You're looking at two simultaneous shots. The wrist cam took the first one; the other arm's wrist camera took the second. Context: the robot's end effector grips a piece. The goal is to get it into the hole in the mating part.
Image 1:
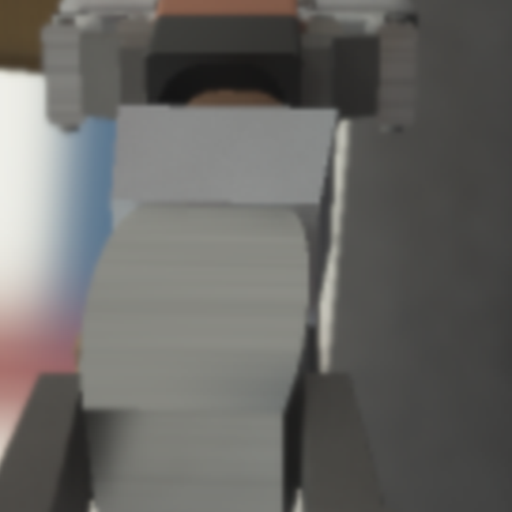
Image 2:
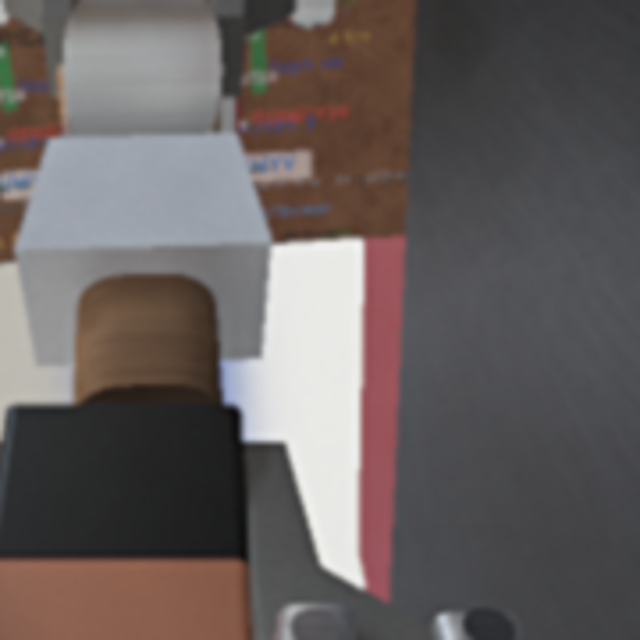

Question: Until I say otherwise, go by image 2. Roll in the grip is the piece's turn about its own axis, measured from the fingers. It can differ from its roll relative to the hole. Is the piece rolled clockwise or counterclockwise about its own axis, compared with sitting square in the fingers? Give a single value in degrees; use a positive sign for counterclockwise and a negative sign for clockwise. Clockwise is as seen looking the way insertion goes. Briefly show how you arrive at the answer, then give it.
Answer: Across its tip, its midline runs from [76, 418] to [219, 413]
Square in the fingers, that would run from [76, 418] to [219, 413]
So it's rolled about 0°
Final answer: 0
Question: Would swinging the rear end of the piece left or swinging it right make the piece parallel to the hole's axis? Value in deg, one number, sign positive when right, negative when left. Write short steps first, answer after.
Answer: Tip at [148, 416]
50 mm back along its center line: [145, 156]
If it were straight, that would be at [157, 156]
The difference has a component of 12.2 px left
At about 6.38 px/mm, that's 12.2 / 6.38 = 1.9 mm
Its rear end leans asin(1.9 / 50) = 2° that way, so its tip points right
Final answer: +2
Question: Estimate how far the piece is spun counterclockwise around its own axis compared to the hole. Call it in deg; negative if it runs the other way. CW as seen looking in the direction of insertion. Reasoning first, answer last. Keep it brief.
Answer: Across its tip, its midline runs from [76, 418] to [219, 413]
Matched to the hole, that would run from [76, 418] to [219, 413]
So it's rolled about 0°
Final answer: 0
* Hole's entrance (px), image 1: [224, 111]
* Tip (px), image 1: [236, 126]
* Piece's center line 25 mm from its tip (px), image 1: [225, 199]
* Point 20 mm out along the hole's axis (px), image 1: [219, 164]
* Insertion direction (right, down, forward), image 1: [0.00, -0.51, 0.86]
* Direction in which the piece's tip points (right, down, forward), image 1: [0.04, -0.51, 0.86]
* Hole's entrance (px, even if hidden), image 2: [128, 457]
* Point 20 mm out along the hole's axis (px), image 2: [134, 330]
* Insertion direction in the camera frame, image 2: [0.00, 0.74, -0.67]
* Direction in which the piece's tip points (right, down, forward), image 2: [0.04, 0.74, -0.67]
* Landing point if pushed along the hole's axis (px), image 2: [146, 457]
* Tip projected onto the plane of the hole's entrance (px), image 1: [237, 110]
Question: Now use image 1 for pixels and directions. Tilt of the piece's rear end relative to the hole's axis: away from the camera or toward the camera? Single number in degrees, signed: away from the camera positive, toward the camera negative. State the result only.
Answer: 0
